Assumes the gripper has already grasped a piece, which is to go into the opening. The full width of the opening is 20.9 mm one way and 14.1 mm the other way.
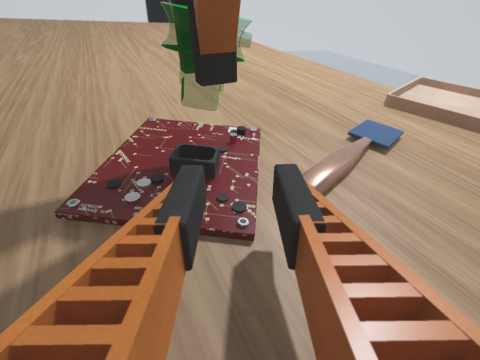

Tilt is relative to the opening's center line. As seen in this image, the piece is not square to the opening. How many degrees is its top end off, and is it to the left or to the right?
6 degrees, to the right
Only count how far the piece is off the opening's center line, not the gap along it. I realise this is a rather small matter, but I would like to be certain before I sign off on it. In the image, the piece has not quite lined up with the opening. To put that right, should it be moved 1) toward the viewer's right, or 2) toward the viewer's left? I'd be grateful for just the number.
2
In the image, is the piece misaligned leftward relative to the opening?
No
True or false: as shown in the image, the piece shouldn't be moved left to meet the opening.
False
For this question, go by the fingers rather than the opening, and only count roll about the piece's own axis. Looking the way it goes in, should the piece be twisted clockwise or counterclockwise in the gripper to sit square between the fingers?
It should be twisted counterclockwise in the gripper.
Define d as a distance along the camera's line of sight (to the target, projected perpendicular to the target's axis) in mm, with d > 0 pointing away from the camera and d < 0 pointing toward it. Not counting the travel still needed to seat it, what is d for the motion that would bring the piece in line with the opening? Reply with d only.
-9
